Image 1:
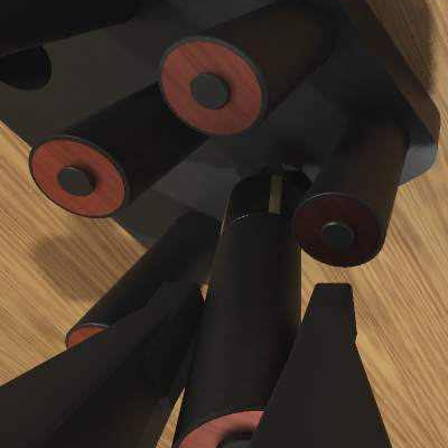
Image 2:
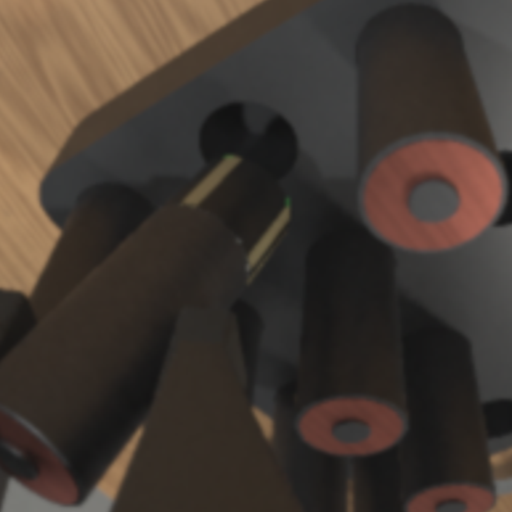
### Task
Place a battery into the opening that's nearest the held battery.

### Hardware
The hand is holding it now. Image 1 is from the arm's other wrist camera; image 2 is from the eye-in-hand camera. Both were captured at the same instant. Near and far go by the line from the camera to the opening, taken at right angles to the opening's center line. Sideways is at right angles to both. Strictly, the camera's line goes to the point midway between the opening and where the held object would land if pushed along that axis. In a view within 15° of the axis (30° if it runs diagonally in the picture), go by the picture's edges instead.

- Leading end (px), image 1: (265, 200)
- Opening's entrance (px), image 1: (284, 190)
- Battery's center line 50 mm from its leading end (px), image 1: (249, 343)
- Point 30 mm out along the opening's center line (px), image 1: (244, 249)
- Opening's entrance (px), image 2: (248, 145)
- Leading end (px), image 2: (242, 201)
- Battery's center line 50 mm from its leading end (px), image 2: (98, 365)
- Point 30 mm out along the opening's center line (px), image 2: (227, 235)
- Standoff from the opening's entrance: 13.2 mm
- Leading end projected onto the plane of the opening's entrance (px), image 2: (250, 165)
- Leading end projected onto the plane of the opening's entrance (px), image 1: (281, 178)
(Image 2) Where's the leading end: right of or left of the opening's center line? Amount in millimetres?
Right, 1.5 mm
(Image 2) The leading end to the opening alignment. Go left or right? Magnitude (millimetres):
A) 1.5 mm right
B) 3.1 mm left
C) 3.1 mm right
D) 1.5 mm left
D
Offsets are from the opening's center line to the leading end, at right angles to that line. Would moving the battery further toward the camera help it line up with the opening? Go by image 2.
Yes
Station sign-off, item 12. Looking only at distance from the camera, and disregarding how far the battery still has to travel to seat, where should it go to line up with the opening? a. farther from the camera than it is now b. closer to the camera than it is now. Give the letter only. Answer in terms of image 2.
b
